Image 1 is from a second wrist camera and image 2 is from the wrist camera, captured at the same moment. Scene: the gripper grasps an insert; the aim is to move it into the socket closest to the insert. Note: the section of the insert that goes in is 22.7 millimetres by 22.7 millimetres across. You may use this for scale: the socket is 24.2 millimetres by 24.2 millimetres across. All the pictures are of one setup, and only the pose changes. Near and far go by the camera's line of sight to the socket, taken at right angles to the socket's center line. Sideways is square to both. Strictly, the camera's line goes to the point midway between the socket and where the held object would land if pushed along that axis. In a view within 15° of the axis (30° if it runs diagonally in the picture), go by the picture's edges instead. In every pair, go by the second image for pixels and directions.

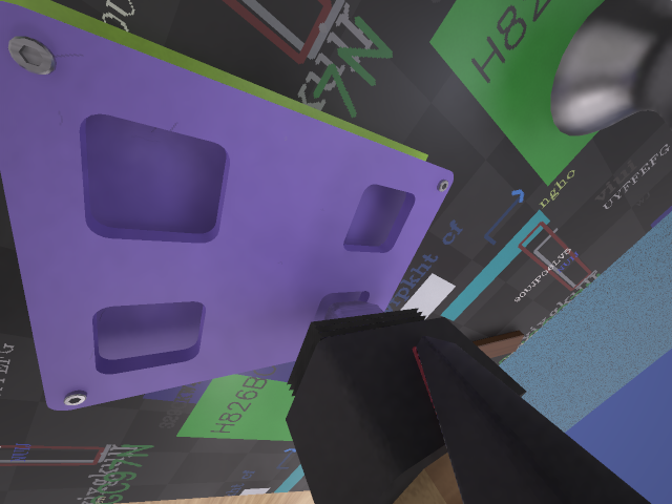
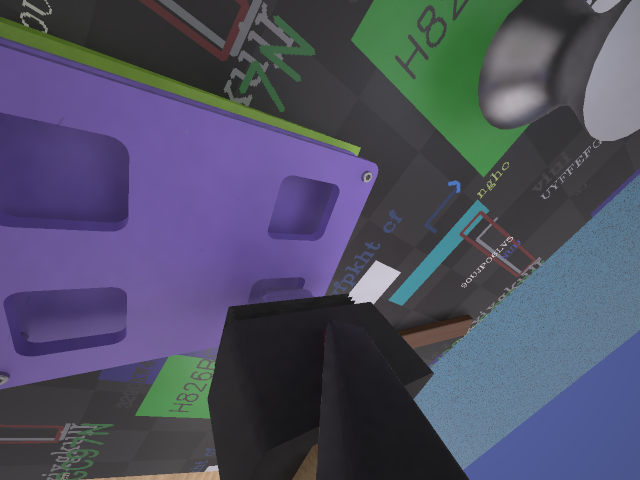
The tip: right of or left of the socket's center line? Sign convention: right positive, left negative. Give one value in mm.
0.0
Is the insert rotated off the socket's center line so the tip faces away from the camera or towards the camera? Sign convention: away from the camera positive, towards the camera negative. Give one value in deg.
0
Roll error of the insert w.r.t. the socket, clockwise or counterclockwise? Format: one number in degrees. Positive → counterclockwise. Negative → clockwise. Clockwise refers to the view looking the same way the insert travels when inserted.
0
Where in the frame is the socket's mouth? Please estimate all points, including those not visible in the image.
(274, 300)
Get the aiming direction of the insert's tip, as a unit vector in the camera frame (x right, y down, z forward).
[-0.47, -0.52, 0.71]
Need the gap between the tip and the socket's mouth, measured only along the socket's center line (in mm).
1.1

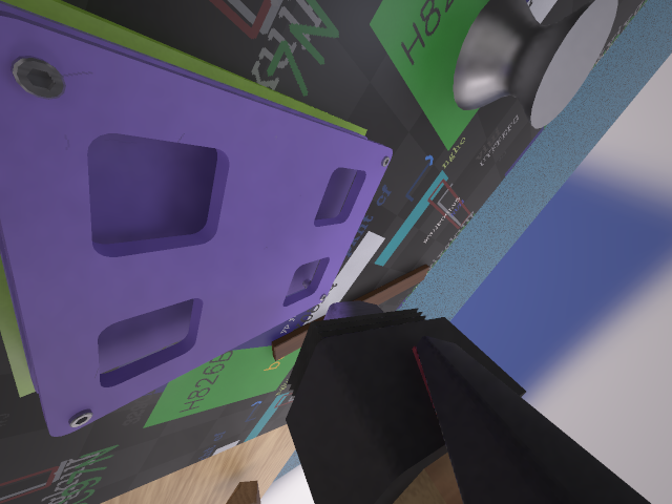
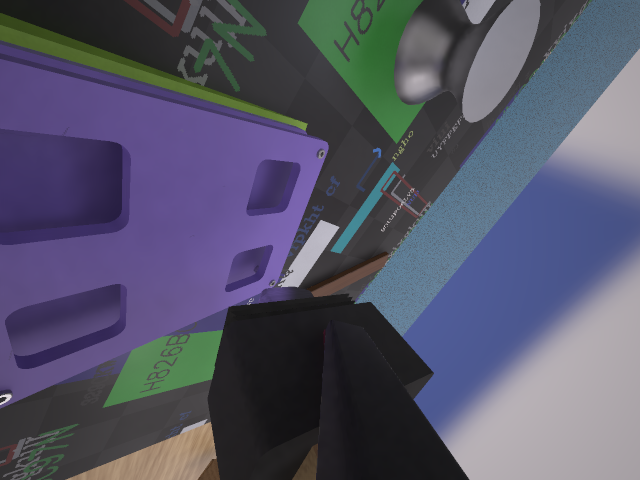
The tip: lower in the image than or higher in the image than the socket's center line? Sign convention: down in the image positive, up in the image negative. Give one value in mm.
2.8
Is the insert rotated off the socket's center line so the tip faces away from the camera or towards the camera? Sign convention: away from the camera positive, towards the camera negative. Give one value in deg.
18
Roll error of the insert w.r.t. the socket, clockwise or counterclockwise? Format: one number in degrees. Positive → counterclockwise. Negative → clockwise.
0
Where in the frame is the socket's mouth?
(250, 268)
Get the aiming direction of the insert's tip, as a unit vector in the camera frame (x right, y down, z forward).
[-0.47, -0.52, 0.71]
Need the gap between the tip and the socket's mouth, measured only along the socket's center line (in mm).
24.4
